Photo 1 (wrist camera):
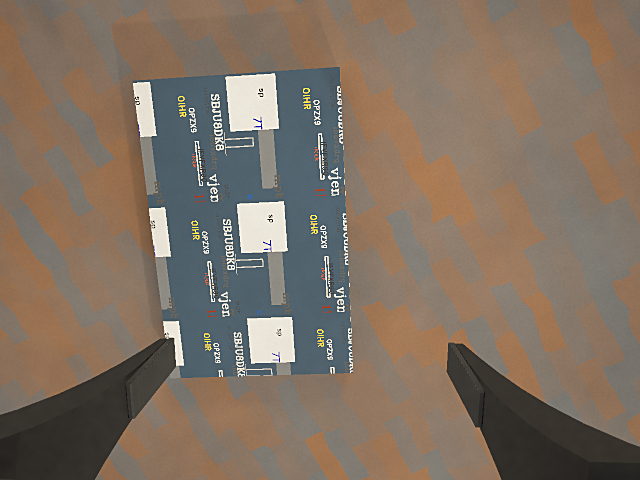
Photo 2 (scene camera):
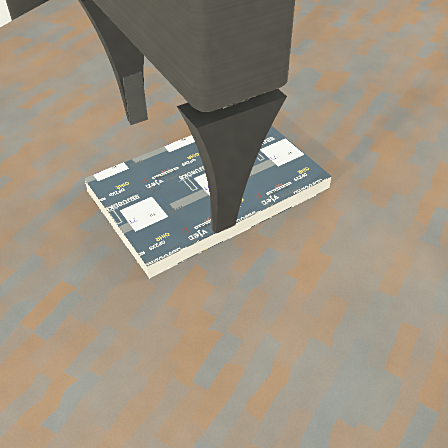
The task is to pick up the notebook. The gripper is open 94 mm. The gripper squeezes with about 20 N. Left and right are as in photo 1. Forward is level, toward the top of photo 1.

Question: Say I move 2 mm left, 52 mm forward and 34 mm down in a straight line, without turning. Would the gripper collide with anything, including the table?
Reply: No.
